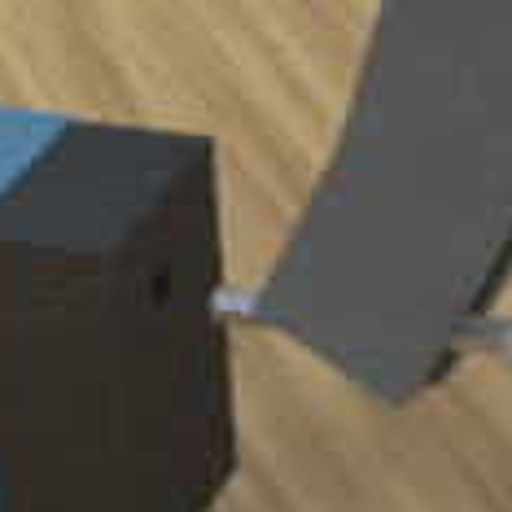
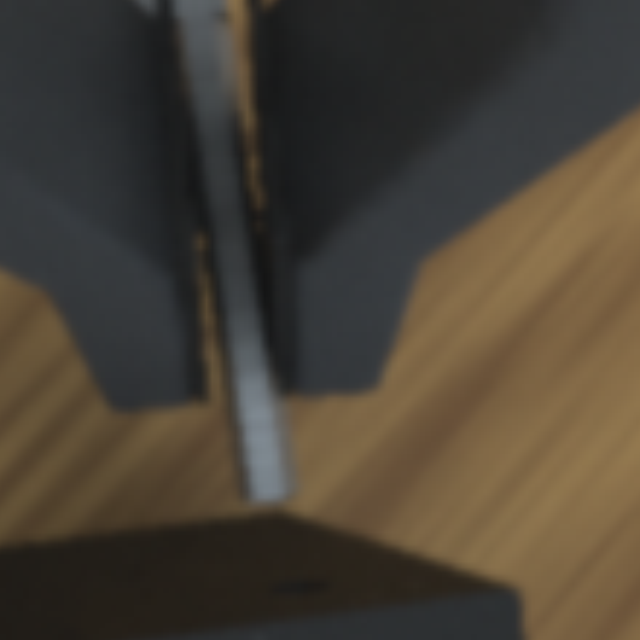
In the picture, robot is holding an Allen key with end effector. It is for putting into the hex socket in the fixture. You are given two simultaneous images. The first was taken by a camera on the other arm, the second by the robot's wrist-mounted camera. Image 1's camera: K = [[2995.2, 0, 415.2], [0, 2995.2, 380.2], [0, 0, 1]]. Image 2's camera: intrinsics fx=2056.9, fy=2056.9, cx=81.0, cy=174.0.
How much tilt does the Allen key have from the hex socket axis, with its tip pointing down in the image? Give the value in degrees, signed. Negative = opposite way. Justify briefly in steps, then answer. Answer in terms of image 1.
Tip at (215, 305)
30 mm back along its center line: (489, 335)
If it were straight, that would be at (484, 343)
The difference has a component of 8.6 px up in the image
At about 9.65 px/mm, that's 8.6 / 9.65 = 0.9 mm
Its back end leans asin(0.9 / 30) = 2° that way, so its tip points down in the image
Answer: +2
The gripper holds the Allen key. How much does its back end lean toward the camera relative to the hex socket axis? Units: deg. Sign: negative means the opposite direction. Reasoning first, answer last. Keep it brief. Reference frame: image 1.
If it were straight, the Allen key would be seen about 69° from end-on
It's seen about 72° from end-on
Its back end leans 72 - 69 = 3° away from the camera, so its tip points toward the camera
Answer: -3
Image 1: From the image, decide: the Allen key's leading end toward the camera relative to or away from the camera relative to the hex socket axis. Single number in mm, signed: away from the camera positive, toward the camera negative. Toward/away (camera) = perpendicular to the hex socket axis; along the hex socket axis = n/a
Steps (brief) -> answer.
Image 1: tip at (215, 305), hex socket at (161, 286)
Image 2: tip at (269, 499), hex socket at (299, 587)
Let g be the gap along the axis, d the offset away from image 1's camera, and s the offset downward in image 1
s ≈ 1.2 mm
In image 1 it looks 6.0 mm out along the axis: 0.93 g + 0.37 d = 6.0
In image 2 it looks -1.5 mm across the axis (right is positive): -0.98 d + 0.2 s = -1.5
Solving: g = 5.7 mm, d = 1.8 mm
Answer: +1.8
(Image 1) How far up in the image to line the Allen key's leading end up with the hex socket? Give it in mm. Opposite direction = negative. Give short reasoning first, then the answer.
Tip at (215, 305), hex socket at (161, 286)
Gap along the axis ≈ 5.8 mm
Pushed straight in, it lands at (165, 298)
Its miss has a component of 11.2 px down in the image
Scale that way ≈ 9.38 px/mm
Offset = 11.2 / 9.38 = 1.2 mm
Answer: +1.2
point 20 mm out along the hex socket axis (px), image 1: (337, 310)
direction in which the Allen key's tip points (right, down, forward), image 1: [-0.97, -0.11, 0.24]
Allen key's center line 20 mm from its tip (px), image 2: (225, 205)
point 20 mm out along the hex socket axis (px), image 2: (273, 288)
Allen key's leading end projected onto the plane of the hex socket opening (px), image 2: (277, 584)
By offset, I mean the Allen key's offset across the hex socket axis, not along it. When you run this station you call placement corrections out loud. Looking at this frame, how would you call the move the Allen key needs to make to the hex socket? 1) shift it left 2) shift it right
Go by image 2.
2
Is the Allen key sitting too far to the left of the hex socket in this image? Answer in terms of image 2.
Yes
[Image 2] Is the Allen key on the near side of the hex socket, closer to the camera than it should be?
No
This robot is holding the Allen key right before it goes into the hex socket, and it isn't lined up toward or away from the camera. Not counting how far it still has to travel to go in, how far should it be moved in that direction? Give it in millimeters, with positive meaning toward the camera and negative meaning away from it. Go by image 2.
+1.5 mm
